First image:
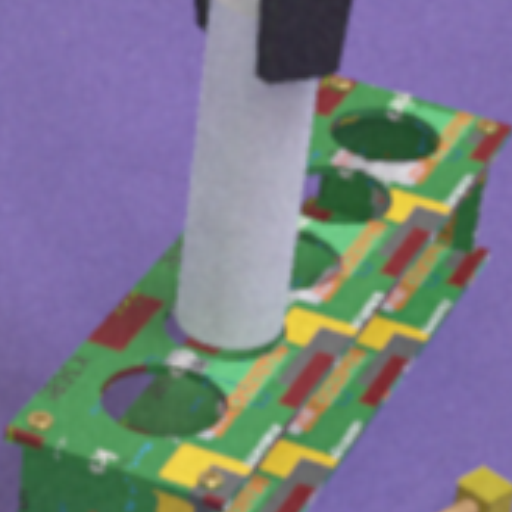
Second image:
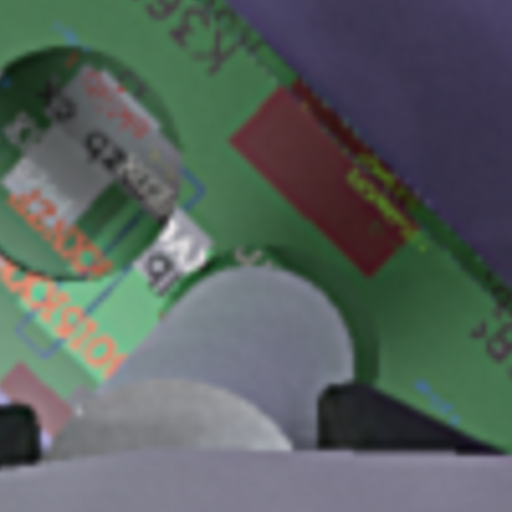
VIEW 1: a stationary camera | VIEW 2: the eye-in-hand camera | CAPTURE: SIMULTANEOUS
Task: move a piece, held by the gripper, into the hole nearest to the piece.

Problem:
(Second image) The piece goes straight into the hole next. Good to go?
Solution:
Yes. It's lined up and straight, so guide it straight in.
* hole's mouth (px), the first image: (225, 326)
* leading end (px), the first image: (229, 321)
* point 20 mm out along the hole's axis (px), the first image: (234, 249)
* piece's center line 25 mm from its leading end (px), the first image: (241, 224)
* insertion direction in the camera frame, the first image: [-0.06, 0.78, 0.62]
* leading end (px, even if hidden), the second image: (254, 364)
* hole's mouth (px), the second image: (265, 359)
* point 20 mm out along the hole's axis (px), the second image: (251, 388)
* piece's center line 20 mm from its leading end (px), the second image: (239, 393)
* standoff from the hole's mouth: 1.9 mm
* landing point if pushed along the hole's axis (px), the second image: (256, 361)
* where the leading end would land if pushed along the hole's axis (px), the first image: (228, 329)
